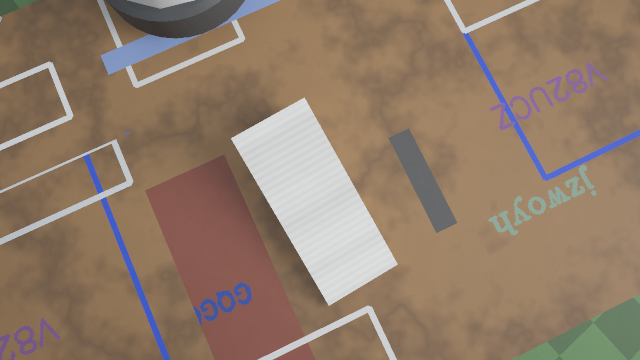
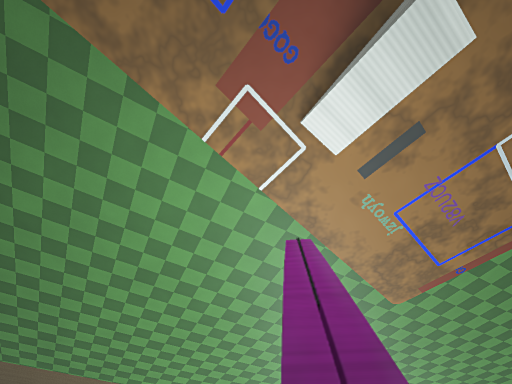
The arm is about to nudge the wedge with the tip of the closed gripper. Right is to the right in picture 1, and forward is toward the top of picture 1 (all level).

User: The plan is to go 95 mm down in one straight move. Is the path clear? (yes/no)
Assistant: no
